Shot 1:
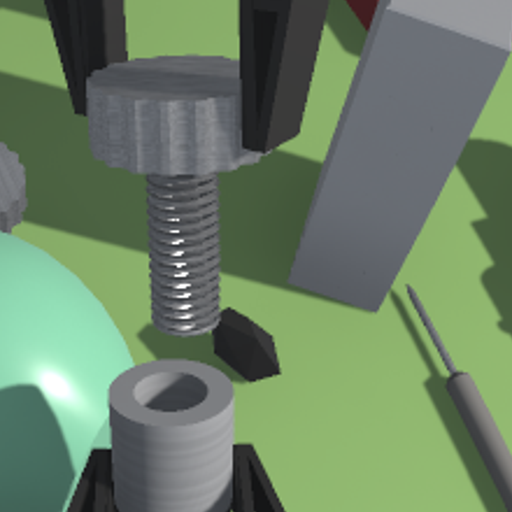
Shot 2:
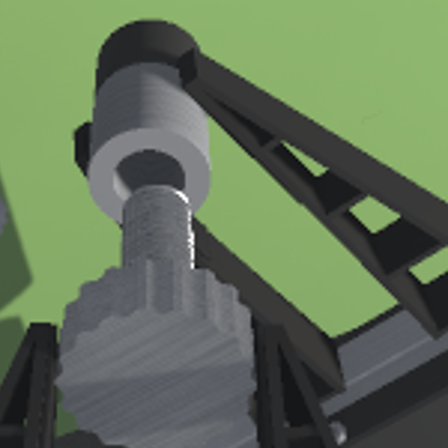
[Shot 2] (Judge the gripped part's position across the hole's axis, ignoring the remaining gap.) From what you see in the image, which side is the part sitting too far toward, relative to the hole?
The right
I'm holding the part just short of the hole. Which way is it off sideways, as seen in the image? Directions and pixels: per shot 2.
Right.
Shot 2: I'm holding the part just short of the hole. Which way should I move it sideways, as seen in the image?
Left.
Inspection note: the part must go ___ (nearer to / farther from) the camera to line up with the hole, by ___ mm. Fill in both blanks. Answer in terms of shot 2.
Farther from, 2 mm
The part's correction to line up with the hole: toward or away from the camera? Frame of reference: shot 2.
Away
